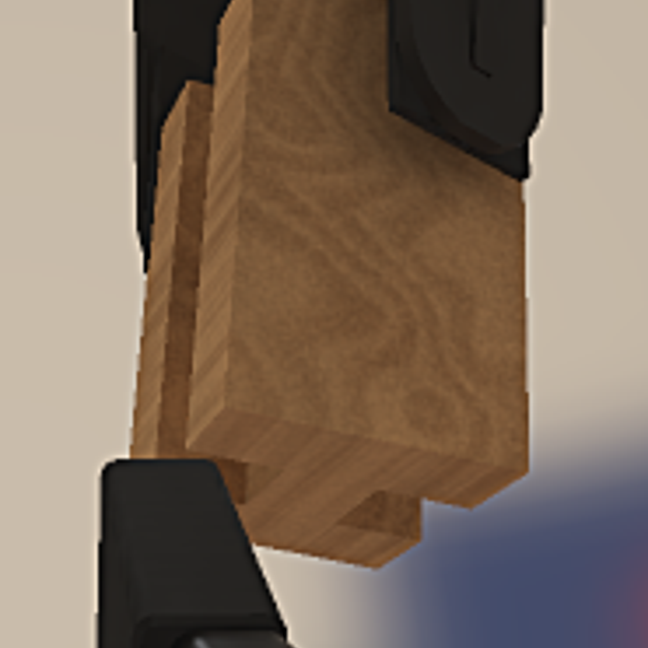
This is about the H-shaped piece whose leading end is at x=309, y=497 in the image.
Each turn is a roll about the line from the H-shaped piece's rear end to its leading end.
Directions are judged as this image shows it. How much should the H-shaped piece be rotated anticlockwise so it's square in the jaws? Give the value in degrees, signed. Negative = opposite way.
-19

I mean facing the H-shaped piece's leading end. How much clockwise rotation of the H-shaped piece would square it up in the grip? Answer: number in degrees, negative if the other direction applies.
19

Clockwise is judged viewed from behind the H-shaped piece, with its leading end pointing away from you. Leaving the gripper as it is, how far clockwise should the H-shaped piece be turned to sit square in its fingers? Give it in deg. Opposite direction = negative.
-19
